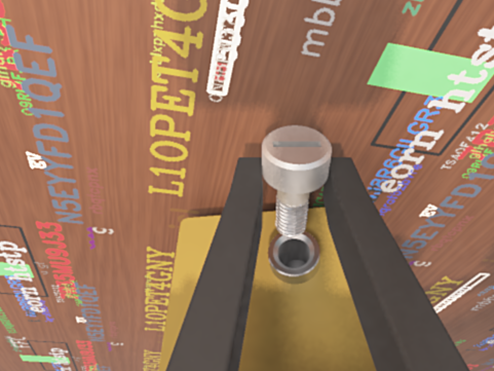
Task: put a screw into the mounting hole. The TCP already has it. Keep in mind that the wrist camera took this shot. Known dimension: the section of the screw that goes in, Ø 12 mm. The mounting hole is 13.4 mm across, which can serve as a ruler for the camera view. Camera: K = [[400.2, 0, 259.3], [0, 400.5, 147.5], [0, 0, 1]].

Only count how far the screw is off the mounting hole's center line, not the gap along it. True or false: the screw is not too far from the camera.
False
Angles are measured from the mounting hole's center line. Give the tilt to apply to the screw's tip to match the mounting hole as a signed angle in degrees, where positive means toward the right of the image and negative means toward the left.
+7°
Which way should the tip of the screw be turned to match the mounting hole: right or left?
Right
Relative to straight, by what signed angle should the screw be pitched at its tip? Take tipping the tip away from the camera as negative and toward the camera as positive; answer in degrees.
-7°
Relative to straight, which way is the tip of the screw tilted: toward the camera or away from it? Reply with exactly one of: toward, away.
toward
